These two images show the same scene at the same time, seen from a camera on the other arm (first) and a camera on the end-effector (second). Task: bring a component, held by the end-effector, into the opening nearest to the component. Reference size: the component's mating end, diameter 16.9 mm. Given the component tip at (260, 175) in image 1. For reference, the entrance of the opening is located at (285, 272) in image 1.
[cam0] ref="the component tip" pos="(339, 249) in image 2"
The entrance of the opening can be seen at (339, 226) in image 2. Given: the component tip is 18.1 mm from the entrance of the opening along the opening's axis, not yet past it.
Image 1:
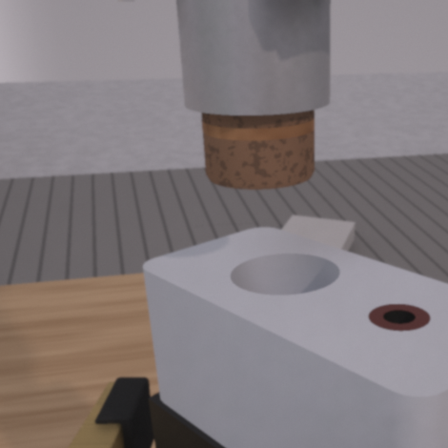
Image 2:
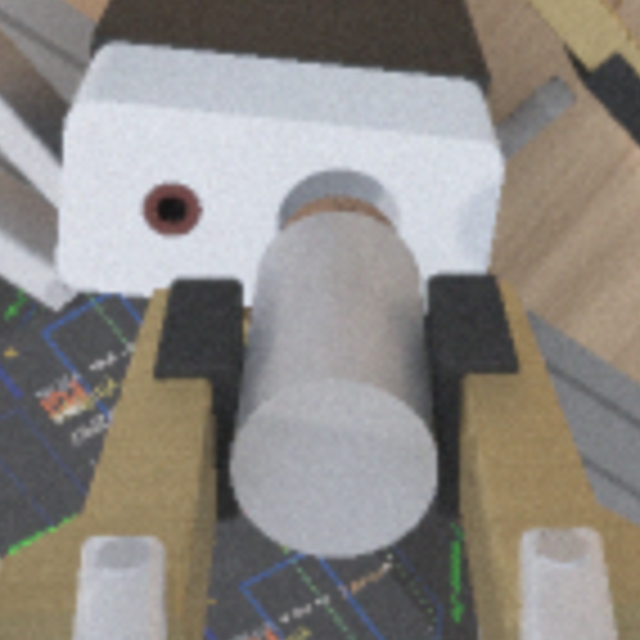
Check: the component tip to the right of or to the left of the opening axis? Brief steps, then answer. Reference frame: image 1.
Tip at (260, 175), opening at (285, 272)
Gap along the axis ≈ 18.1 mm
Pushed straight in, it lands at (266, 282)
Its miss has a component of 19.2 px to the left
Scale that way ≈ 5.91 px/mm
Offset = 19.2 / 5.91 = 3.2 mm
Answer: Left
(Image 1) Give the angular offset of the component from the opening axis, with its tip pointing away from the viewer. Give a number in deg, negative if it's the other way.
1
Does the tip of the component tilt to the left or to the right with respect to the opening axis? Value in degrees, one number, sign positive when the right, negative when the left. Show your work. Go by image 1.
Tip at (260, 175)
20 mm back along its center line: (255, 39)
If it were straight, that would be at (252, 39)
The difference has a component of 2.4 px to the right
At about 6.94 px/mm, that's 2.4 / 6.94 = 0.3 mm
Its back end leans asin(0.3 / 20) = 1° that way, so its tip points to the left
Answer: -1
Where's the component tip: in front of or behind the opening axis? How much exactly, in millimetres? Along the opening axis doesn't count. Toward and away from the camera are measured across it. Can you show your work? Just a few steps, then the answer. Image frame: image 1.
Image 1: tip at (260, 175), opening at (285, 272)
Image 2: tip at (339, 249), opening at (339, 226)
Let g be the gap along the axis, d the offset away from image 1's camera, and s the offset to the right in image 1
s ≈ -3.3 mm
In image 1 it looks 15.3 mm out along the axis: 0.93 g + 0.38 d + 0.01 s = 15.3
In image 2 it looks -0.1 mm across the axis (right is positive): 0.67 d - 0.74 s = -0.1
Solving: g = 18.0 mm, d = -3.8 mm
Answer: In front, 3.8 mm
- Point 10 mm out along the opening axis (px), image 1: (282, 217)
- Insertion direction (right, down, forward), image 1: [0.03, 0.92, 0.40]
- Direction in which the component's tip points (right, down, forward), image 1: [0.02, 0.91, 0.41]
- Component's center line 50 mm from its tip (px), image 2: (334, 457)
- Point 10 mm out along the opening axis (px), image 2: (339, 256)
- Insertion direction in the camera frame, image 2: [-0.01, -0.33, 0.94]
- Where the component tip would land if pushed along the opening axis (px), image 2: (337, 196)
